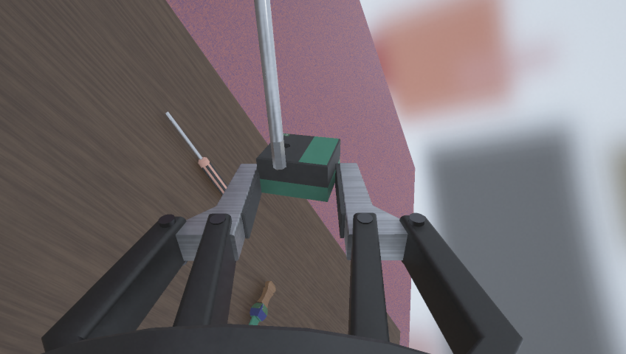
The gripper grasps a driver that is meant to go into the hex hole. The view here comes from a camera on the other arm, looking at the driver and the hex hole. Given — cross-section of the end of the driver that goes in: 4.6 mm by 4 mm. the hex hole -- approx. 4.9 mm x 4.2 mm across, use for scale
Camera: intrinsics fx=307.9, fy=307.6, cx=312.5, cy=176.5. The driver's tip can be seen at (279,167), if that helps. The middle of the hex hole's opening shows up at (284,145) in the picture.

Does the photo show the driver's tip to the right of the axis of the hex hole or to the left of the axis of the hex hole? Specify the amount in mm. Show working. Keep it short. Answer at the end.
Tip at (279,167), hex hole at (284,145)
Gap along the axis ≈ 0.5 mm
Pushed straight in, it lands at (279,169)
Its miss has a component of 6.5 px to the left
Scale that way ≈ 2.66 px/mm
Offset = 6.5 / 2.66 = 2.4 mm
Answer: 2.4 mm left
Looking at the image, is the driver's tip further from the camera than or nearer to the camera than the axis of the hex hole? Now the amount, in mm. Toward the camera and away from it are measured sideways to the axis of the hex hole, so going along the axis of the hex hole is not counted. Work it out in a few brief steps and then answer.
Tip at (279,167), hex hole at (284,145)
Gap along the axis ≈ 0.5 mm
Pushed straight in, it lands at (279,169)
Its miss has a component of 22.8 px nearer to the camera
Scale that way ≈ 1.24 px/mm
Offset = 22.8 / 1.24 = 18.4 mm
Answer: 18.4 mm nearer
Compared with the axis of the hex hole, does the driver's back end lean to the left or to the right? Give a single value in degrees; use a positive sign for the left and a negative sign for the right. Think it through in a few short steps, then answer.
Tip at (279,167)
30 mm back along its center line: (270,79)
If it were straight, that would be at (272,81)
The difference has a component of 1.9 px to the left
At about 3.28 px/mm, that's 1.9 / 3.28 = 0.6 mm
Its back end leans asin(0.6 / 30) = 1° that way, so its tip points to the right
Answer: 1
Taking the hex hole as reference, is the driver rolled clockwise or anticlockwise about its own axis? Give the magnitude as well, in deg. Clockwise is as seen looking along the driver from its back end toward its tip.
Hard to tell from this view: somewhere between 7 degrees clockwise and 29 degrees anticlockwise. I'd look again from closer, or from another side.
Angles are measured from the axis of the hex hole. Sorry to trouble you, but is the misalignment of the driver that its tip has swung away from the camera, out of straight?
No
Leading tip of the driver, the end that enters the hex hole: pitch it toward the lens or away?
Away
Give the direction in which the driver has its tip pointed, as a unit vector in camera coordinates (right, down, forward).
[0.06, 0.92, 0.39]
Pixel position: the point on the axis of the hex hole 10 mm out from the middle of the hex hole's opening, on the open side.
(282,122)
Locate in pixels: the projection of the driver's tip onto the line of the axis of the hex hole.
(284,144)
